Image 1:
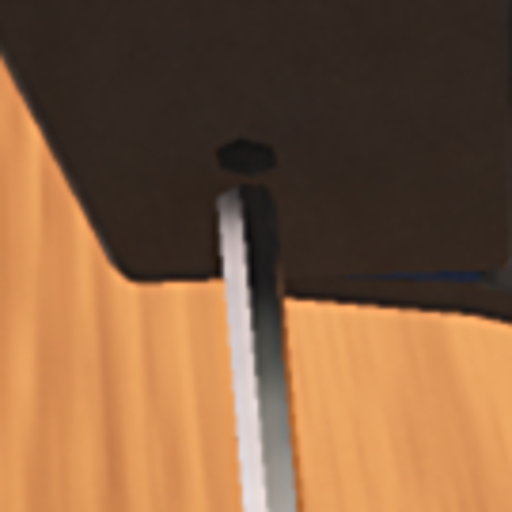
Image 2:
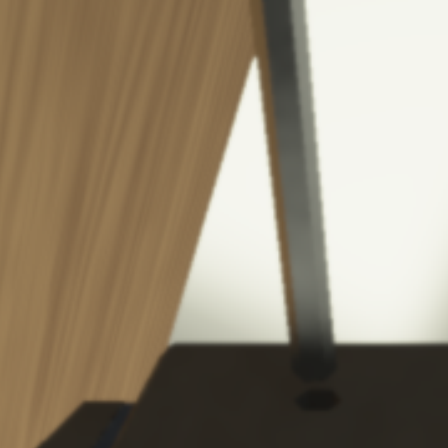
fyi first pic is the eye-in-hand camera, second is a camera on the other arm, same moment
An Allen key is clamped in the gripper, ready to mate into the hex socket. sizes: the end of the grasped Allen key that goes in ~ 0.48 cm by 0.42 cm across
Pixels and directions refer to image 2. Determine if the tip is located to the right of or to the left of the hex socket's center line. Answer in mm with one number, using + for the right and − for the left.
0
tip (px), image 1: (247, 197)
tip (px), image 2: (314, 372)
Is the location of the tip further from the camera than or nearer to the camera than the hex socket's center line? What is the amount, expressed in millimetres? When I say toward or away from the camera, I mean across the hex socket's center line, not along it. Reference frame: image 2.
0 mm
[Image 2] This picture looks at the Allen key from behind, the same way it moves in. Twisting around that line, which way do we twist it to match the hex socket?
Clockwise.
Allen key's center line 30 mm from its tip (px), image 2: (286, 85)
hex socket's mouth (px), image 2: (317, 400)
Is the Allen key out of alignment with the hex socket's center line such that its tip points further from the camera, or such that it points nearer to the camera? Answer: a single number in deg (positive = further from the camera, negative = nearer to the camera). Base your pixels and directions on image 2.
4
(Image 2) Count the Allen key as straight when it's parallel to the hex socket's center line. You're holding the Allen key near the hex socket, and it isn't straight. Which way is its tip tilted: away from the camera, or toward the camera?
away
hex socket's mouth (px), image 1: (246, 157)
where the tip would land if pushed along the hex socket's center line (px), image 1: (246, 158)
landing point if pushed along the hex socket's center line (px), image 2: (317, 400)
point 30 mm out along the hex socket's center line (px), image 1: (248, 511)
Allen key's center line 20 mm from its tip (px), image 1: (267, 431)
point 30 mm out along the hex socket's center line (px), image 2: (294, 118)
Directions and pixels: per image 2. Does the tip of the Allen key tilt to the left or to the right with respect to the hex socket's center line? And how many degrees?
right, 1°
